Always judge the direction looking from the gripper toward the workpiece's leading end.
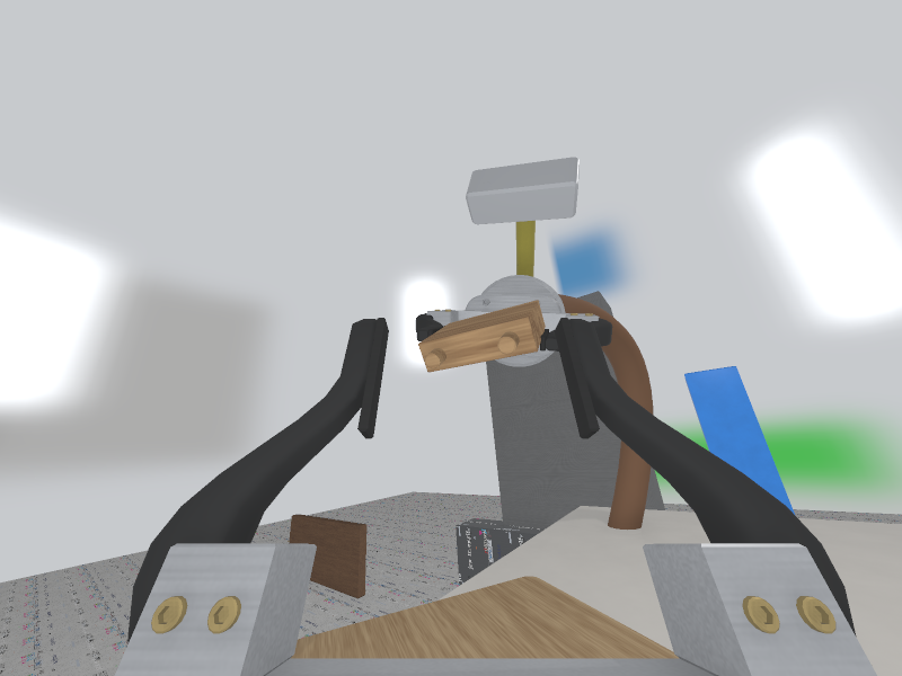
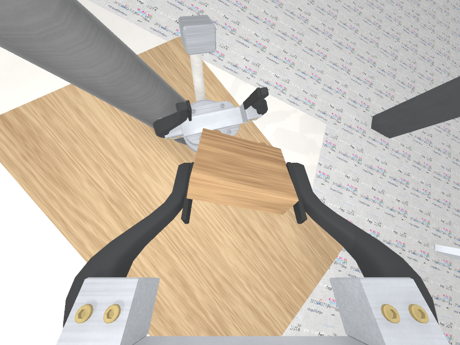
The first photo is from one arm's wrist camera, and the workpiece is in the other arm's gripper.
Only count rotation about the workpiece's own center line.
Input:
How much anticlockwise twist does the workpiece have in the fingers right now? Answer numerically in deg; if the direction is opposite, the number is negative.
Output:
-16.6

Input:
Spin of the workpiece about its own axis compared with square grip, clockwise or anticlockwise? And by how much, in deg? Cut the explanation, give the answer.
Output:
16.6° clockwise
